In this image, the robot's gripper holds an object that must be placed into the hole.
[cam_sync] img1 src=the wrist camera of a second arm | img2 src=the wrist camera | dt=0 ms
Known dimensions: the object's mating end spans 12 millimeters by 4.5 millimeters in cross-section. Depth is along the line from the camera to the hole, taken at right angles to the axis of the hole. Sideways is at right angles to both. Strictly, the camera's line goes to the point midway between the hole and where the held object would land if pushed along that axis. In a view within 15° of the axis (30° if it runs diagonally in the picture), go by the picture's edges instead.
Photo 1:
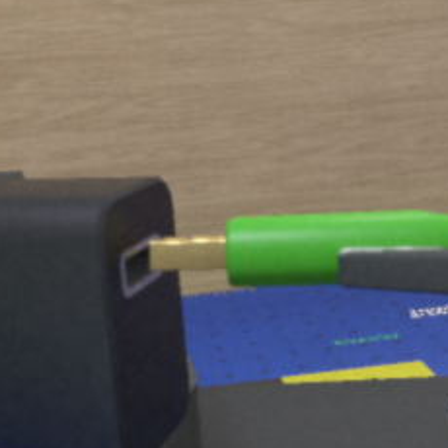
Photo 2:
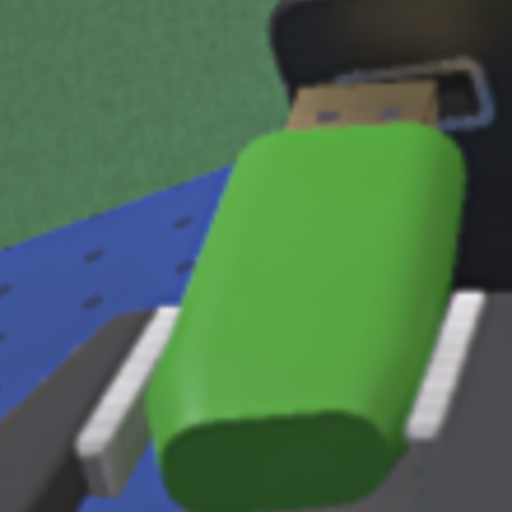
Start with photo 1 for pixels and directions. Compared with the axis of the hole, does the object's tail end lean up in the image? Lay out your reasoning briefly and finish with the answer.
Tip at [158, 253]
30 mm back along its center line: [350, 247]
If it were straight, that would be at [347, 258]
The difference has a component of 11.8 px up in the image
At about 6.74 px/mm, that's 11.8 / 6.74 = 1.8 mm
Its tail end leans asin(1.8 / 30) = 3° that way, so its tip points down in the image
So: yes
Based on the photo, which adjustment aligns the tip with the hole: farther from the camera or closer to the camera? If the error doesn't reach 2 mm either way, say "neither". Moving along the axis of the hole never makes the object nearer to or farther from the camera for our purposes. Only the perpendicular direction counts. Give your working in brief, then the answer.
Photo 1: tip at [158, 253], hole at [142, 264]
Photo 2: tip at [369, 104], hole at [413, 100]
Let g be the gap along the axis, d the offset away from photo 1's camera, and s the offset downward in photo 1
s ≈ -1.8 mm
In photo 1 it looks 2.4 mm out along the axis: 0.9 g + 0.44 d = 2.4
In photo 2 it looks -3.3 mm across the axis (right is positive): 0.91 d + 0.41 s = -3.3
Solving: g = 4.0 mm, d = -2.8 mm
So: farther
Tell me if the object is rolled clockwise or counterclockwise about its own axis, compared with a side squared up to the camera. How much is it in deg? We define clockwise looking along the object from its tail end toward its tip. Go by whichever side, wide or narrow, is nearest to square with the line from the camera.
counterclockwise, 3°
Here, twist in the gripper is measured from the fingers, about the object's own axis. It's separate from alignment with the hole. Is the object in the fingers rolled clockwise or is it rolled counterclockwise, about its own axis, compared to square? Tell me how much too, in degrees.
clockwise, 4°
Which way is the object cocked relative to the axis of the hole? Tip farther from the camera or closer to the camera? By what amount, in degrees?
closer, 11°
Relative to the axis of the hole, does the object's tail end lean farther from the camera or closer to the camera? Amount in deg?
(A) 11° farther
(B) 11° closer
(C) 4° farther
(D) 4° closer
A
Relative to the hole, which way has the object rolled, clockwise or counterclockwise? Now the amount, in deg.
clockwise, 12°
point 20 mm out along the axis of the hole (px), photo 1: [259, 268]
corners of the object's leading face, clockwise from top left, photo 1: [148, 241], [166, 238], [167, 264], [150, 271]
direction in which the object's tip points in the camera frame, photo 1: [-0.98, 0.04, 0.17]
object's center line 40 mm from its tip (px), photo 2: [292, 401]
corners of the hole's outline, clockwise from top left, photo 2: [341, 85], [470, 68], [484, 115], [357, 132]
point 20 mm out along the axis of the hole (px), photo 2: [338, 231]
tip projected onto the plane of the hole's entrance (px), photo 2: [384, 80]
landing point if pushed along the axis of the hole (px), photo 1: [135, 253]
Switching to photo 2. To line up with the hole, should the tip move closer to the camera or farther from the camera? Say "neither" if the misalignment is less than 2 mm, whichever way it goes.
neither
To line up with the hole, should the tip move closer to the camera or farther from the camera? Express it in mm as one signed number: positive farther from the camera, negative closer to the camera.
0.4
